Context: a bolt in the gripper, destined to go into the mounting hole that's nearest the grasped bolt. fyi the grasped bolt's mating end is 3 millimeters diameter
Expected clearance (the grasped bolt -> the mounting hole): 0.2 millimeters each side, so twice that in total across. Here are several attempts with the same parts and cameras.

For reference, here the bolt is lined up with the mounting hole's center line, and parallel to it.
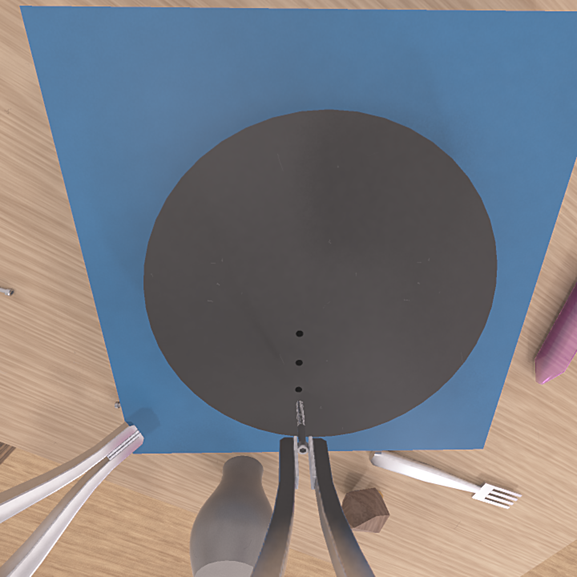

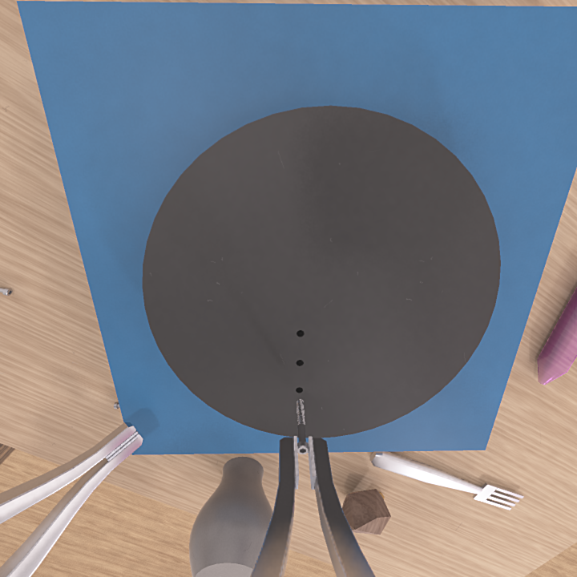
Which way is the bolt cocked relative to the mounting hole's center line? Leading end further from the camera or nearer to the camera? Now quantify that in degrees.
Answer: 2.8° nearer
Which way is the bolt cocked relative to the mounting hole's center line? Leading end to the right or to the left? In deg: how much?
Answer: 0.6° right
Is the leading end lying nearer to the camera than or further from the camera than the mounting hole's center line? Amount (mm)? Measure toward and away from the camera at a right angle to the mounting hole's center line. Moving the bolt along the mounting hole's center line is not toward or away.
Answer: 0.1 mm nearer
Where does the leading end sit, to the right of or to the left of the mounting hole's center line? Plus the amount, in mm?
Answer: 0.1 mm left
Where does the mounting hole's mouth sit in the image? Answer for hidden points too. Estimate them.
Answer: [299, 390]
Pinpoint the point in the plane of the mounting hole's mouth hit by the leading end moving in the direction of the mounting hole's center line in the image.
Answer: [299, 390]
